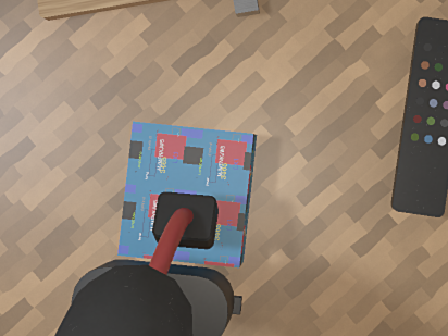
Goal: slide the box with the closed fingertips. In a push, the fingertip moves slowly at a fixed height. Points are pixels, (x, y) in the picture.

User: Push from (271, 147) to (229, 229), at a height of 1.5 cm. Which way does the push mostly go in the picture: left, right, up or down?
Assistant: down

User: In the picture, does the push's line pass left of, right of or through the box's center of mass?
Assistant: Right of it

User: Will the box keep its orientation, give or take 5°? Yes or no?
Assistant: No
